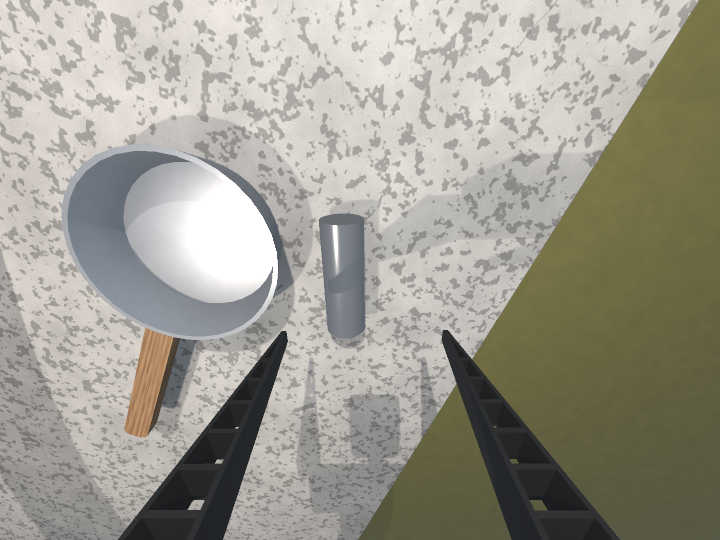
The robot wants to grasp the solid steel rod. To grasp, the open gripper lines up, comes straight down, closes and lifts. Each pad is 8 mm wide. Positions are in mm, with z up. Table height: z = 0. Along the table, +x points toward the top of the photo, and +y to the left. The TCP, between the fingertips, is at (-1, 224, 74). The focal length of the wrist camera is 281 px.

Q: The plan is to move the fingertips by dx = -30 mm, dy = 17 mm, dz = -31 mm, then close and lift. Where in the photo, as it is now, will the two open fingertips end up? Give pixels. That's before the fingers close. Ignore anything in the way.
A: (279, 341) and (405, 340)

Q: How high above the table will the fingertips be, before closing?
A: 43 mm

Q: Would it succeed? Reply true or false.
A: false

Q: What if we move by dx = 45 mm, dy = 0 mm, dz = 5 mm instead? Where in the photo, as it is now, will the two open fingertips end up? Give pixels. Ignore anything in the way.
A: (276, 276) and (454, 274)

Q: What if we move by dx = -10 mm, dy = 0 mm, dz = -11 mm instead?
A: (292, 337) and (436, 336)

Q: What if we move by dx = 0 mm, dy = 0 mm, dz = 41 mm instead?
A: (267, 387) and (463, 386)

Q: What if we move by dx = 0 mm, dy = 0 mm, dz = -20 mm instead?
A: (294, 317) and (434, 316)
